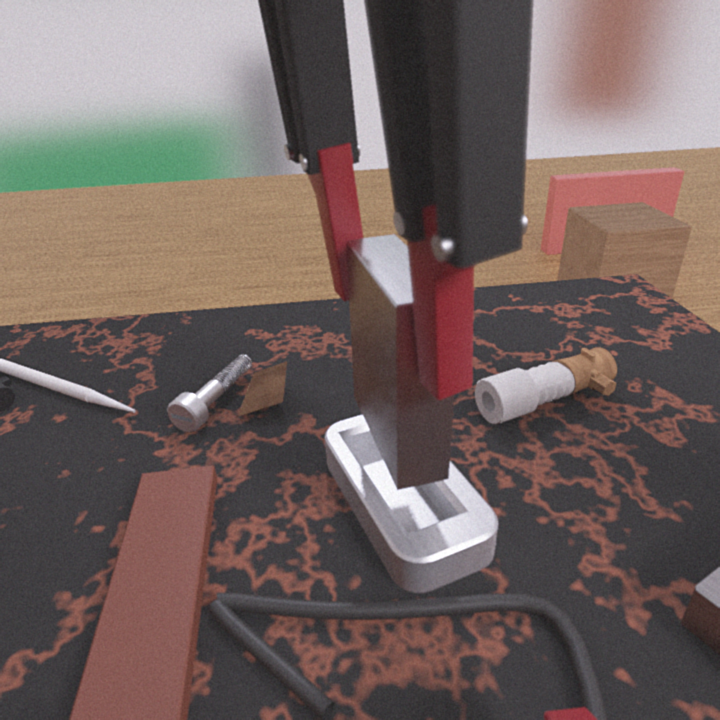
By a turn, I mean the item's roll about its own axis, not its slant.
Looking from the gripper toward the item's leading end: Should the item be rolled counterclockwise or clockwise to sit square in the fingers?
Counterclockwise
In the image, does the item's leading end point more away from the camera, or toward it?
Away
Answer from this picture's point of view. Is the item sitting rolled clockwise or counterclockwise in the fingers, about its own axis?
Clockwise
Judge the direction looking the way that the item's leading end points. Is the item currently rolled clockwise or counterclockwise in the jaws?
Clockwise
